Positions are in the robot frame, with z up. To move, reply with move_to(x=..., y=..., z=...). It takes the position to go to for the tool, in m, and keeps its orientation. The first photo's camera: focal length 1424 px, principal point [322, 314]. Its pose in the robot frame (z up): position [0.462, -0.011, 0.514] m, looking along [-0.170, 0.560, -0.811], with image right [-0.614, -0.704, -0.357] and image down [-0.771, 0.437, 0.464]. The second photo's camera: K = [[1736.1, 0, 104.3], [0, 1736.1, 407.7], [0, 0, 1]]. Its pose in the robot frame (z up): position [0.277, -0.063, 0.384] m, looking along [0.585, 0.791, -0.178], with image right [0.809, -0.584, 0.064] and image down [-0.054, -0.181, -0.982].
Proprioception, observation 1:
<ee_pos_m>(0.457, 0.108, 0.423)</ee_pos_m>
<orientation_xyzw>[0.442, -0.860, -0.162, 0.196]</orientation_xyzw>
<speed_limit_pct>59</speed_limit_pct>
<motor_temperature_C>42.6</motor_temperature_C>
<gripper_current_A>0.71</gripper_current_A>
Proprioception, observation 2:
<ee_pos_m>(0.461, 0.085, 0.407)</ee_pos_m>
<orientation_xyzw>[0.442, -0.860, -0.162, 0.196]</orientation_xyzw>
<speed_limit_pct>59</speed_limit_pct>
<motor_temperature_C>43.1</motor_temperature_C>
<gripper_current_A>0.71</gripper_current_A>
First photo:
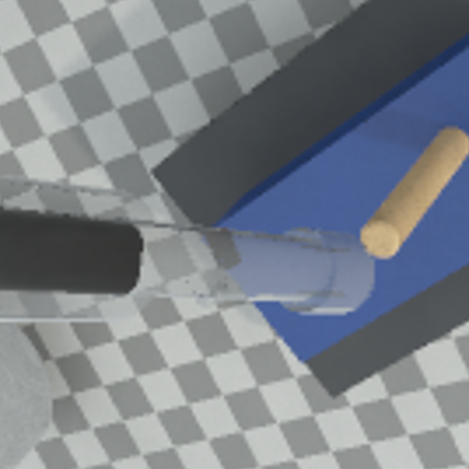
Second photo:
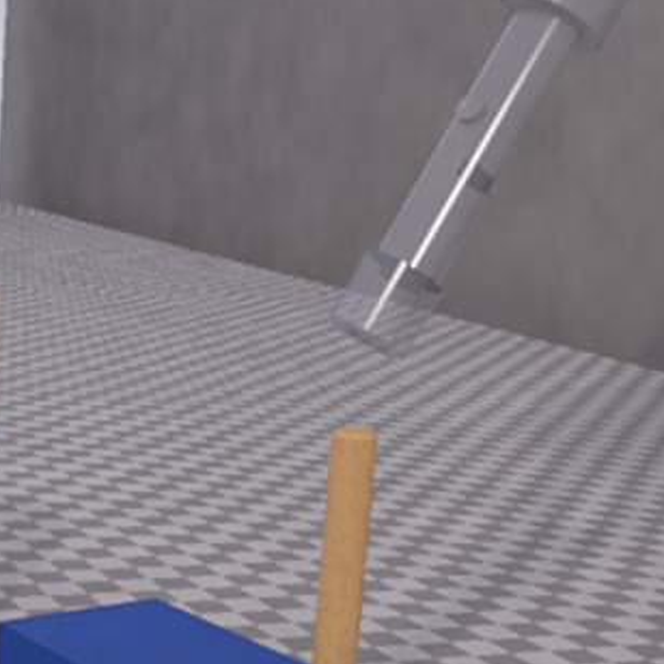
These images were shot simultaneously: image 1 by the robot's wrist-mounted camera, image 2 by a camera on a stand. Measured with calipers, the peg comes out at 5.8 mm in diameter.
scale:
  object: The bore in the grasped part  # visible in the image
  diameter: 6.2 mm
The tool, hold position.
move_to(x=0.461, y=0.085, z=0.407)
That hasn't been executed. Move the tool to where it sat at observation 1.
move_to(x=0.457, y=0.108, z=0.423)
